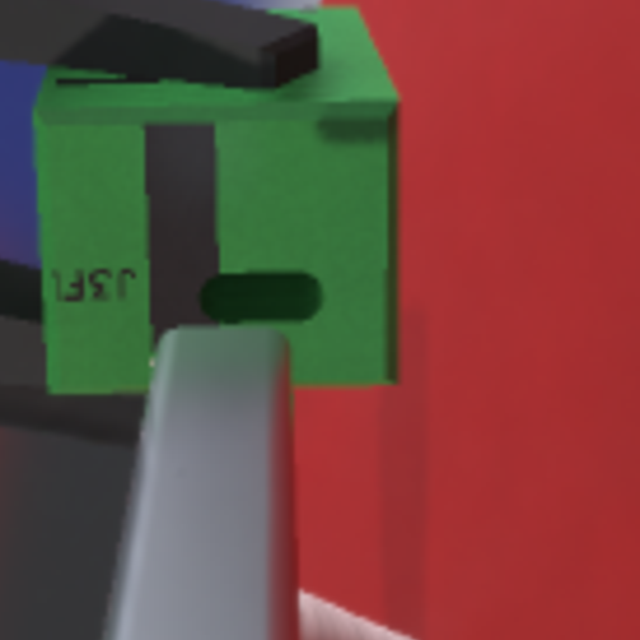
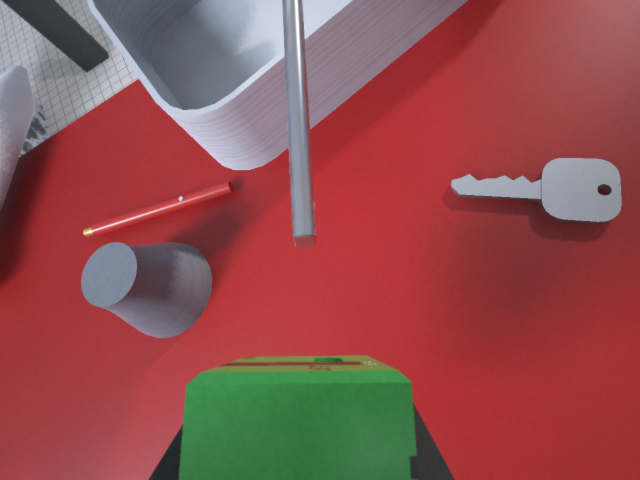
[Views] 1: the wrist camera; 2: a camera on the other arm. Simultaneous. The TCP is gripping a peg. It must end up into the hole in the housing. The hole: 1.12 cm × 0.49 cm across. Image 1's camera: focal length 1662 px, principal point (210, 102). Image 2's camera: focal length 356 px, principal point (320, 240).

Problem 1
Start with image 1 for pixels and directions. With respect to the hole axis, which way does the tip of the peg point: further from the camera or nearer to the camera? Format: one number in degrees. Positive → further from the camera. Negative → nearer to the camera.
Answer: 3.0
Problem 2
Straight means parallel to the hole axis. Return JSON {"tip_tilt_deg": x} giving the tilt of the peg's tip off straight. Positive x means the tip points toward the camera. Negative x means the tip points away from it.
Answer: {"tip_tilt_deg": -3.0}
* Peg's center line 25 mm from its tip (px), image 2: (298, 116)
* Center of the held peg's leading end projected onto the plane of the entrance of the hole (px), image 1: (219, 257)
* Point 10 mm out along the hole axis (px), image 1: (266, 342)
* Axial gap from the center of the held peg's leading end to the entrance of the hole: 20.4 mm
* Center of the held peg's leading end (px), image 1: (224, 350)
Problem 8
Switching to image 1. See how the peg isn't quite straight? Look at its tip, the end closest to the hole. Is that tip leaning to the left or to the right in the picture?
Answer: Right
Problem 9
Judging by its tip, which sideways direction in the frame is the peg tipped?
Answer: Right
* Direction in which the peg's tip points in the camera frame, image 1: [0.04, -0.22, 0.98]
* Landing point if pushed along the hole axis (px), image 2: (304, 361)
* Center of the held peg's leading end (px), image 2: (305, 242)
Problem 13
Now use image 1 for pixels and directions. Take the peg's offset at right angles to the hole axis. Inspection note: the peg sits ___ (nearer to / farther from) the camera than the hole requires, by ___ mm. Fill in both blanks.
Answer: Nearer to, 4.2 mm
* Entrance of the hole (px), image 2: (328, 359)
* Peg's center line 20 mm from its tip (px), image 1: (215, 461)
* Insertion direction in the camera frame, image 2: [0.01, 0.97, -0.25]
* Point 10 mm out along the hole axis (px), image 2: (327, 302)
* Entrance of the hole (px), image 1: (261, 297)
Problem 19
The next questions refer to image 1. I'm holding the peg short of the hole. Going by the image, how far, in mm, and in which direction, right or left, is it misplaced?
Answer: 3.4 mm, left
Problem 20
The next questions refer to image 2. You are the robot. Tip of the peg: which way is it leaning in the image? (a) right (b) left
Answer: a
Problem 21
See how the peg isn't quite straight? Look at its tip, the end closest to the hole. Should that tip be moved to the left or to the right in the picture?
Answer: Left
